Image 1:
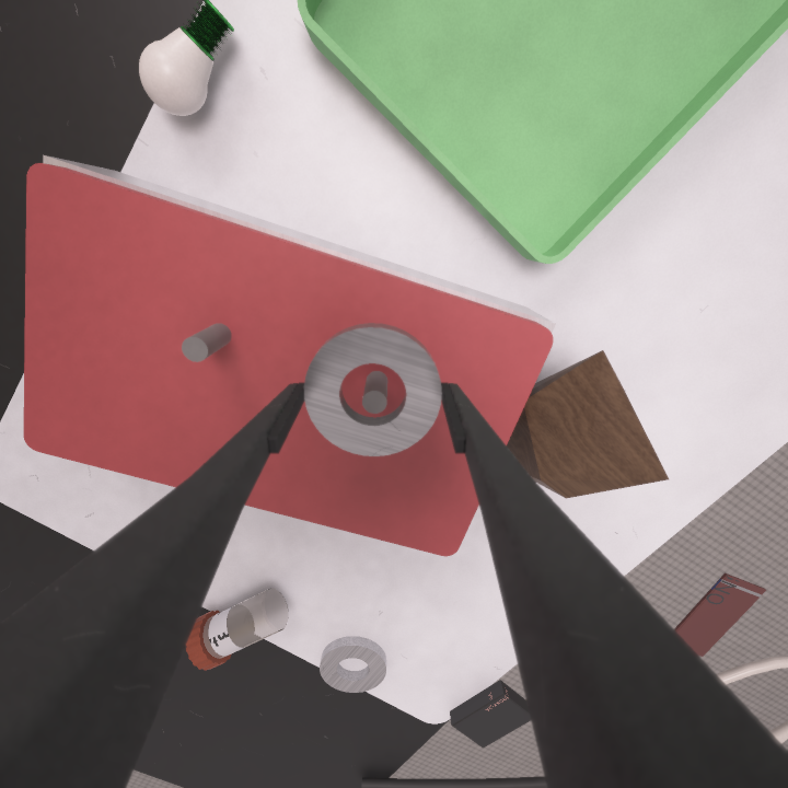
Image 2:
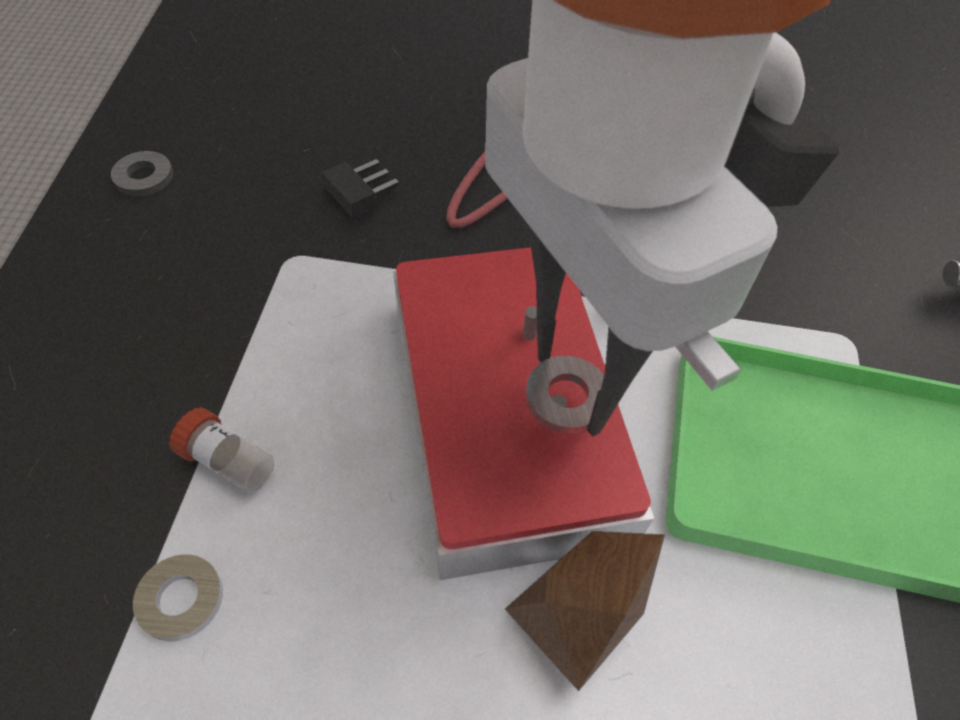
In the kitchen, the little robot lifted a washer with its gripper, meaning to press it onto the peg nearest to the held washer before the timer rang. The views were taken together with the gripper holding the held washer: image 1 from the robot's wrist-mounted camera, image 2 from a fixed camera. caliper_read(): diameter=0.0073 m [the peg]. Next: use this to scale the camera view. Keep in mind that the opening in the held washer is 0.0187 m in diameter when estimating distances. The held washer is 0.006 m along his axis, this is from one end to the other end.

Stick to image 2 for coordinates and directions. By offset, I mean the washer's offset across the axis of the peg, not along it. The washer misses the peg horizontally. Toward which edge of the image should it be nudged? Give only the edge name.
left
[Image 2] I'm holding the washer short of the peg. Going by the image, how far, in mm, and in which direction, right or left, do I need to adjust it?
3.2 mm, left
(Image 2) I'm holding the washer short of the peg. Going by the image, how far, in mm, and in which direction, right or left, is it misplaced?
3.2 mm, right
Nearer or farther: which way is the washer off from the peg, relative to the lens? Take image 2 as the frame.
Farther
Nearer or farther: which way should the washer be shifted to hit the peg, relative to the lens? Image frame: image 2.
Nearer
